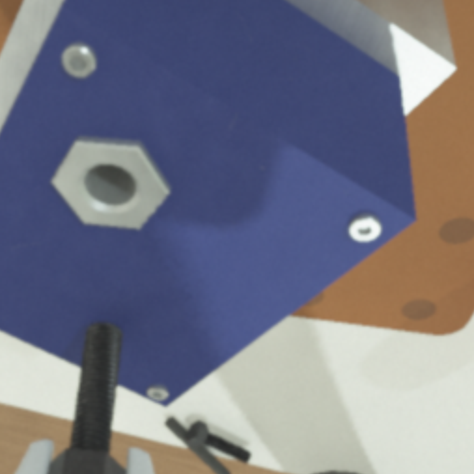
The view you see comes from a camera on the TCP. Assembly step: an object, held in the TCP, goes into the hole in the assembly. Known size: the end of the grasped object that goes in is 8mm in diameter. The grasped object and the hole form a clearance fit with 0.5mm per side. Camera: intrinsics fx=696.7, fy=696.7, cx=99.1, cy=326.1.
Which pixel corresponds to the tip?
[104, 332]
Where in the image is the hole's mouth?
[109, 188]
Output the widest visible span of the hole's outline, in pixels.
53
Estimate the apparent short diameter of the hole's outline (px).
40
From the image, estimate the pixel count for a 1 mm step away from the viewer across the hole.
4.5
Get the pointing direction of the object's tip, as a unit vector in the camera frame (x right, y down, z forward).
[0.10, -0.77, 0.64]
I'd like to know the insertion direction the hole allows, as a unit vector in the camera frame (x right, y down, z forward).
[0.20, -0.77, 0.60]
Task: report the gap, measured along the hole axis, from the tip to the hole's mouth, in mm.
1
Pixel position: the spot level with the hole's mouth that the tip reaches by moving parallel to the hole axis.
[104, 330]
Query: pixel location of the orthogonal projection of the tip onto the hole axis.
[108, 190]
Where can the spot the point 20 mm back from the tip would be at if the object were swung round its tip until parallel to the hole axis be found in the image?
[84, 413]
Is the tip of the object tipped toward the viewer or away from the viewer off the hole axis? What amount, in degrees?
3° away
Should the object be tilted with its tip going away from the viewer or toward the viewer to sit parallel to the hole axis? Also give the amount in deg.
3° toward
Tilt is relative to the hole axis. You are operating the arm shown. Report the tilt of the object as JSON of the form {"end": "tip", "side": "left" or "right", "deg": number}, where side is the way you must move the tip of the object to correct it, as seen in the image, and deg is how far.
{"end": "tip", "side": "right", "deg": 5}
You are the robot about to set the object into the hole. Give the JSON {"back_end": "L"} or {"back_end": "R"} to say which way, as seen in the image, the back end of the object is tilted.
{"back_end": "R"}
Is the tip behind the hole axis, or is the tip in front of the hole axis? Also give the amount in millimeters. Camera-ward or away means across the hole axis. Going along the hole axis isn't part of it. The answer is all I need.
39 mm behind
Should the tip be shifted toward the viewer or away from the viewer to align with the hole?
toward
